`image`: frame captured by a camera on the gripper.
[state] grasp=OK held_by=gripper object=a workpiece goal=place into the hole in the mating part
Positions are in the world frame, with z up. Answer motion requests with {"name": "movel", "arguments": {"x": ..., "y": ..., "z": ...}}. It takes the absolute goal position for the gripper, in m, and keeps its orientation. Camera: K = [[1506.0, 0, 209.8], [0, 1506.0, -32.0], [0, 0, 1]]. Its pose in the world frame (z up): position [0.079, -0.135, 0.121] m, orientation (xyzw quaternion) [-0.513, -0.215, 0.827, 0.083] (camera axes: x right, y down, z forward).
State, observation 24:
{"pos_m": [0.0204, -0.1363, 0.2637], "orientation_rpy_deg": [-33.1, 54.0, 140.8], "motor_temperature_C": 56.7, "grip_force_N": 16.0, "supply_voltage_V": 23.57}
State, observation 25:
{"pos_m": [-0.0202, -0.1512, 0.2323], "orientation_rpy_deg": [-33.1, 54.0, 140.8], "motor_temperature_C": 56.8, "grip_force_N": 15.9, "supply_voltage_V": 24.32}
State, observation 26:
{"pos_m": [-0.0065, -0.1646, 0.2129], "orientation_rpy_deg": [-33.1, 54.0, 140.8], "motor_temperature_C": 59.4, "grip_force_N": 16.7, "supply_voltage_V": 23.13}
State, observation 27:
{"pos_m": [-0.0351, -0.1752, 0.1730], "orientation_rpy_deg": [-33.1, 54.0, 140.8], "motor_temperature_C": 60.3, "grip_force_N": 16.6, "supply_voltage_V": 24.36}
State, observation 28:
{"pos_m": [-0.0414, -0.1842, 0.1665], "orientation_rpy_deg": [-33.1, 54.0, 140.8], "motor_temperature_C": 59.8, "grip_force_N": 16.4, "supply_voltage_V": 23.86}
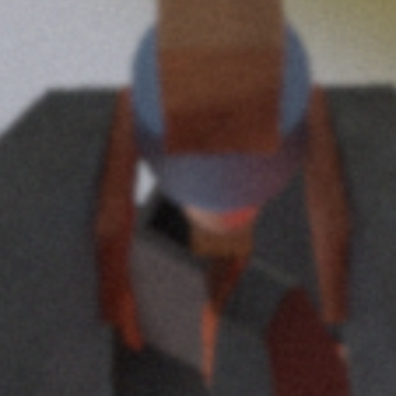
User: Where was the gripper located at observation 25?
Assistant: [-0.0202, -0.1512, 0.2323]

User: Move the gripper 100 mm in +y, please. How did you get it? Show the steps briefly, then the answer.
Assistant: Now at [-0.0414, -0.1842, 0.1665]
Move by [0.0000, 0.1000, 0.0000]
x: -0.0414 + 0.0000 = -0.0414
y: -0.1842 + 0.1000 = -0.0842
z: 0.1665 + 0.0000 = 0.1665
Final answer: {"name": "movel", "arguments": {"x": -0.0414, "y": -0.0842, "z": 0.1665}}
